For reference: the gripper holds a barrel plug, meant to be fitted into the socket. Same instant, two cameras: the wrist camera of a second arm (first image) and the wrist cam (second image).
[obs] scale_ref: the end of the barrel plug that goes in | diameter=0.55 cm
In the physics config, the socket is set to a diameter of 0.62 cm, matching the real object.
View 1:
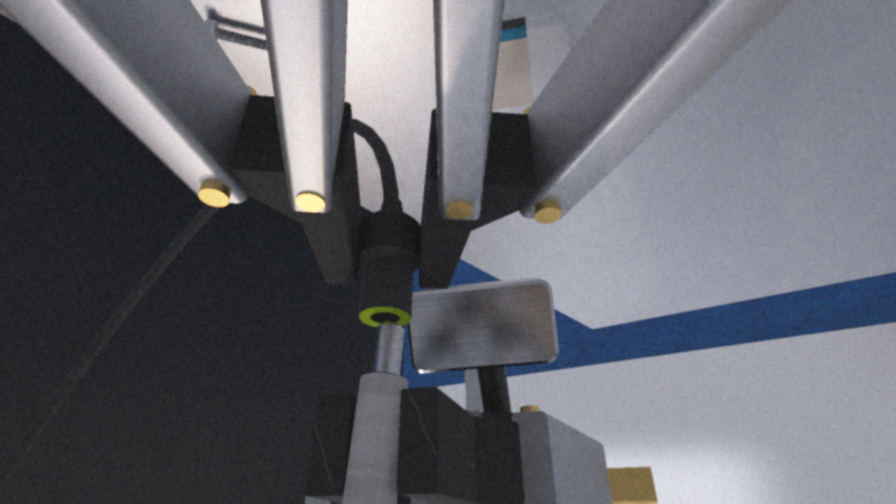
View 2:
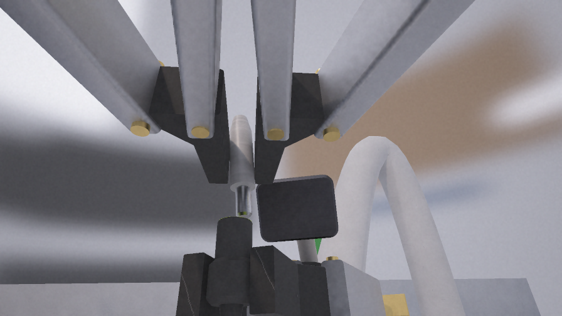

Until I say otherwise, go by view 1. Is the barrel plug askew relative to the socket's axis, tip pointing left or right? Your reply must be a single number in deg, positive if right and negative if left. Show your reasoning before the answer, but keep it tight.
Tip at (391,325)
30 mm back along its center line: (371,491)
If it were straight, that would be at (381,491)
The difference has a component of 10.8 px left
At about 6.0 px/mm, that's 10.8 / 6.0 = 1.8 mm
Its tail end leans asin(1.8 / 30) = 3° that way, so its tip points right
Answer: +3
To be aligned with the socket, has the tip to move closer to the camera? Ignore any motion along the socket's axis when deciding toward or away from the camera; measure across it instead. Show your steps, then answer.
View 1: tip at (391,325), socket at (385,317)
View 2: tip at (244,216), socket at (235,222)
Let g be the gap along the axis, d the offset away from view 1's camera, and s the offset to the right in view 1
s ≈ 1.3 mm
In view 1 it looks 1.4 mm out along the axis: 0.92 g + 0.4 d = 1.4
In view 2 it looks 2.9 mm across the axis (right is positive): -0.41 d + 0.91 s = 2.9
Solving: g = 3.3 mm, d = -4.2 mm
Answer: no
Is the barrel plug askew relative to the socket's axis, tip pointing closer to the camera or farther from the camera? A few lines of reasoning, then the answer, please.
Tip at (391,325)
30 mm back along its center line: (371,491)
If it were straight, that would be at (381,491)
The difference has a component of 0.5 px farther from the camera
At about 0.55 px/mm, that's 0.5 / 0.55 = 0.9 mm
Its tail end leans asin(0.9 / 30) = 2° that way, so its tip points closer to the camera
Answer: closer
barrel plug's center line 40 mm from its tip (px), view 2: (240,123)
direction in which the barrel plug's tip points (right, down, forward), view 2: [0.09, 0.86, -0.50]
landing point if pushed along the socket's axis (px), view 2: (243,226)
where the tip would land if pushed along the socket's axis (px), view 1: (391,309)
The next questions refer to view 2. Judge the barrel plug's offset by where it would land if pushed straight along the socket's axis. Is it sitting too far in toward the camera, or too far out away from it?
Too far out away from it
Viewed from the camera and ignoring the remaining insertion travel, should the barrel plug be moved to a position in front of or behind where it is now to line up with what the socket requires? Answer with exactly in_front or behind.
in_front
